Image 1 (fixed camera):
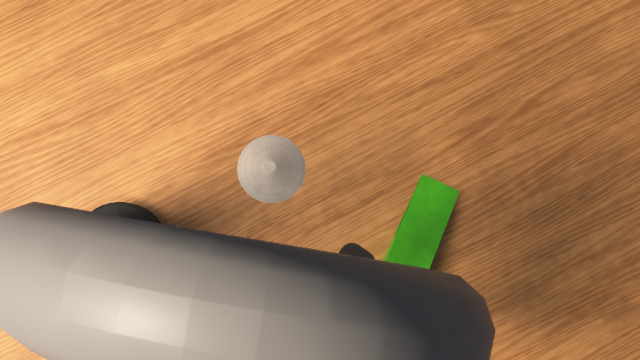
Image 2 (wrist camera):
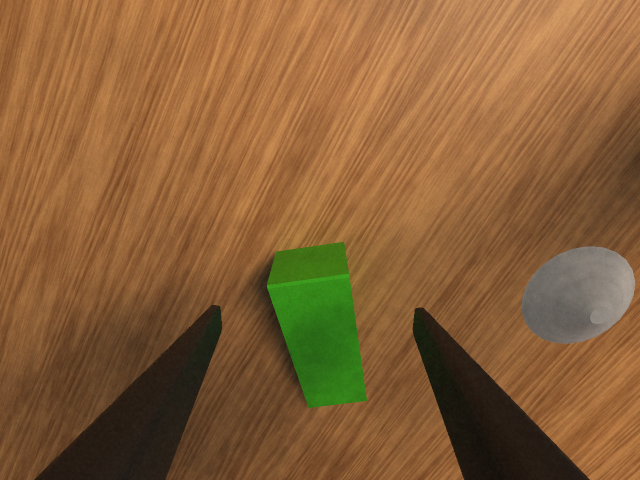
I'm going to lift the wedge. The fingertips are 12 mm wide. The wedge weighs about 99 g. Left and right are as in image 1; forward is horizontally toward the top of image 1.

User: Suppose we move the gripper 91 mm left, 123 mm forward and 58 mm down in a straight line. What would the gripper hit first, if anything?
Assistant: Nothing
